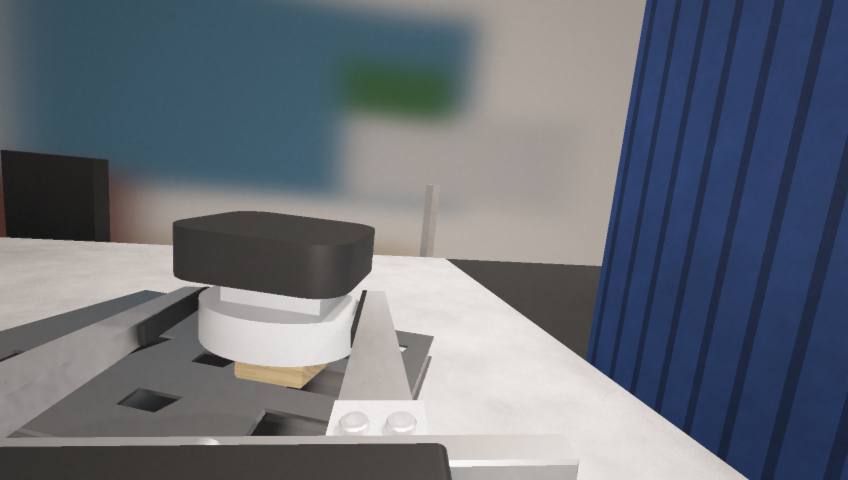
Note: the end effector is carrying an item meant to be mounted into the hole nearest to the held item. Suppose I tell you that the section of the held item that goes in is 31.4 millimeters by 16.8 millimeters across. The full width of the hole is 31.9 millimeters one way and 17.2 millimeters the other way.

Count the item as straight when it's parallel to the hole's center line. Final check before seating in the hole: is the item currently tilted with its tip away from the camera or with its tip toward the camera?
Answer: It is tilted with its tip 2° away from the camera.
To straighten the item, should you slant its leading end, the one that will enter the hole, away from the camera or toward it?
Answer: toward
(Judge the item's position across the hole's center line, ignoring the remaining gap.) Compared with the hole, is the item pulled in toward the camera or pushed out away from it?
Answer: Pushed out
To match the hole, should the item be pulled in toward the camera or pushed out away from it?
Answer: Pulled in
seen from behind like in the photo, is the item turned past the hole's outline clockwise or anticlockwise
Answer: anticlockwise
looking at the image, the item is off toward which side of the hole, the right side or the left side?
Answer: the left side
